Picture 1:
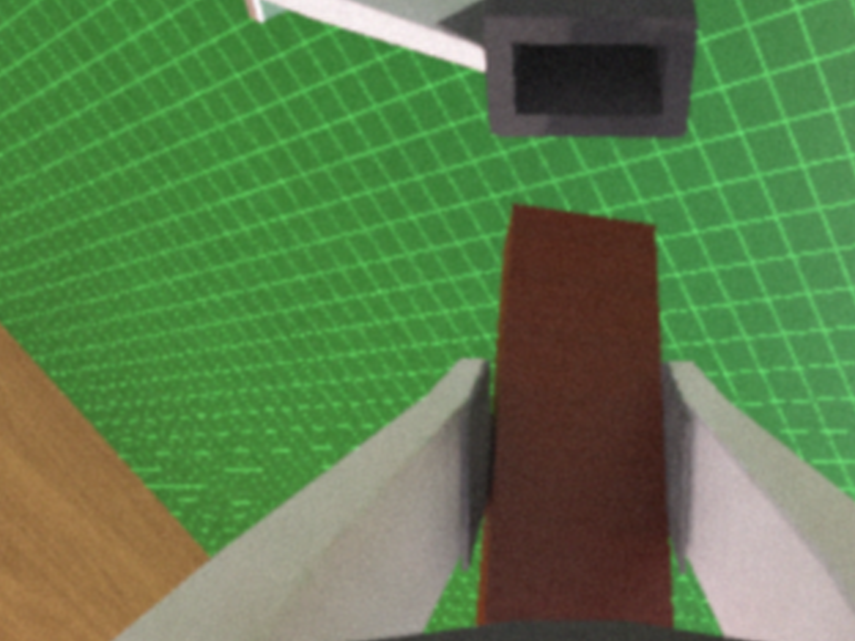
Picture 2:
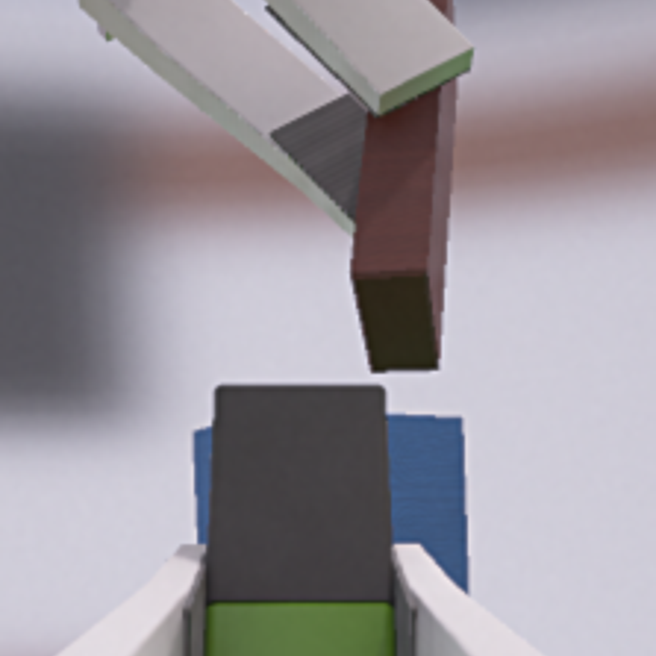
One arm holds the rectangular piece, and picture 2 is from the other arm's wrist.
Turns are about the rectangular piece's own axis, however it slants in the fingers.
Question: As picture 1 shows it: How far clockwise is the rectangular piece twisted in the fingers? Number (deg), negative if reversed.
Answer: 11.0

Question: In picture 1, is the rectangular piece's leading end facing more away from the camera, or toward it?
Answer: away

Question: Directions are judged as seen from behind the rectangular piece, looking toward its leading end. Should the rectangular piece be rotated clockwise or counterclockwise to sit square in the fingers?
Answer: counterclockwise
